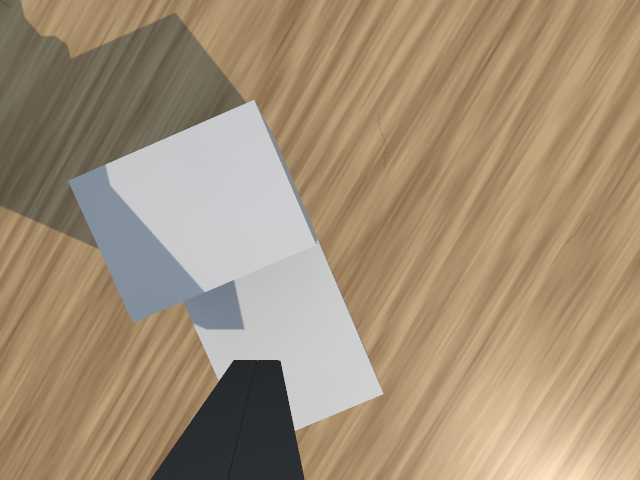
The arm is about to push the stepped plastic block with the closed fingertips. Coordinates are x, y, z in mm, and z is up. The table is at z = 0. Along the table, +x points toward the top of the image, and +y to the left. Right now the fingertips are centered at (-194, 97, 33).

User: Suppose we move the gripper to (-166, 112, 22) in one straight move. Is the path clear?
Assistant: No

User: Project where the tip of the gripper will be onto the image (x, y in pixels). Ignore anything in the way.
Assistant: (212, 274)

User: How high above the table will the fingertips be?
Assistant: 22 mm

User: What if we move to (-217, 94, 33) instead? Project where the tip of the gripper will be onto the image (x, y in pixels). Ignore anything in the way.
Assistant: (270, 461)

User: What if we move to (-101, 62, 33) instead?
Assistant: (386, 37)

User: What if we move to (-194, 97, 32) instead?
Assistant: (260, 378)

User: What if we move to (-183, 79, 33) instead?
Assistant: (323, 342)

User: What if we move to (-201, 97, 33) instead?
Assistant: (259, 405)
